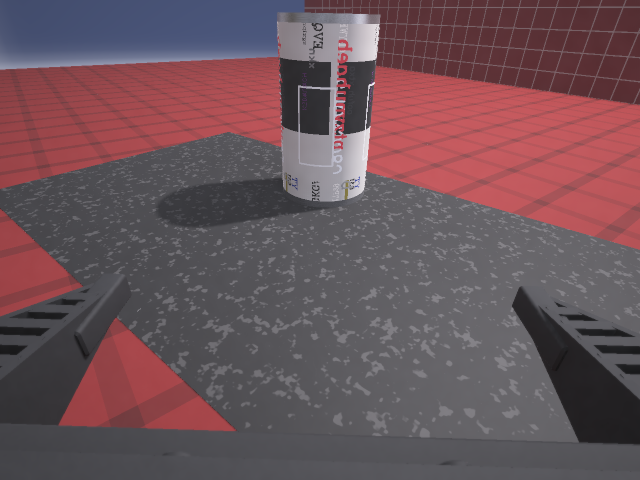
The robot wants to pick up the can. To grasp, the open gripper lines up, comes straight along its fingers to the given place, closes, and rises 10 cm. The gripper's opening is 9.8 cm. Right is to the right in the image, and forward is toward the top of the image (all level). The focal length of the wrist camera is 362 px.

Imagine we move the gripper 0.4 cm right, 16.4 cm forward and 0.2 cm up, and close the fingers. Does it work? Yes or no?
No

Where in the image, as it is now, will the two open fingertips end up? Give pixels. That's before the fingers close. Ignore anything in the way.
(250, 120) and (404, 124)

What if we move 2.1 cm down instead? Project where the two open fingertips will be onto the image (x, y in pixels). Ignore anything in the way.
(148, 343) and (491, 353)

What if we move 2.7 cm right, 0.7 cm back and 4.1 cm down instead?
(244, 407) and (574, 418)
